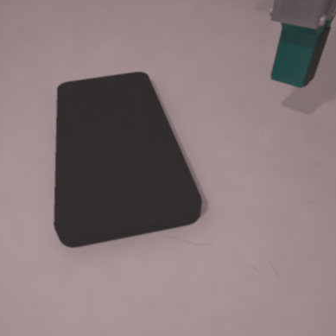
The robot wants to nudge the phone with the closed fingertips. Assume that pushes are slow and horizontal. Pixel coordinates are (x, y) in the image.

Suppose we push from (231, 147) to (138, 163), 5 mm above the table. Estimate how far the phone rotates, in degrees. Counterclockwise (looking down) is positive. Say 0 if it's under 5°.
-21
